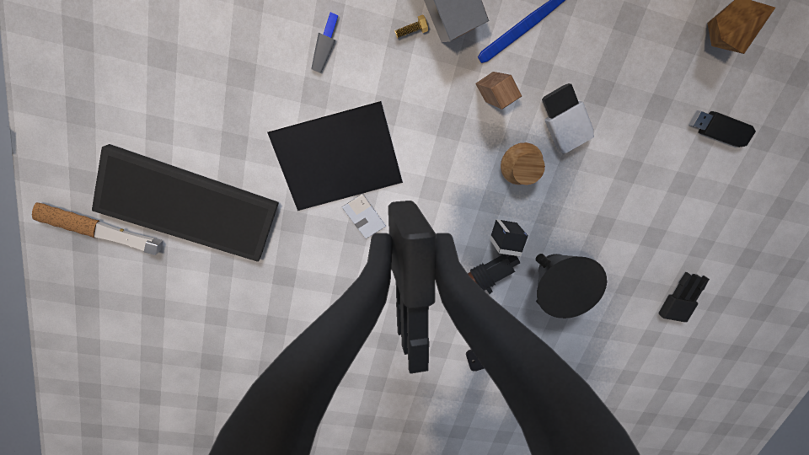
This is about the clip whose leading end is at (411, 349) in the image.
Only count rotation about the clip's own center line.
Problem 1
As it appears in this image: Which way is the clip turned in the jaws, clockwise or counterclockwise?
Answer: counterclockwise
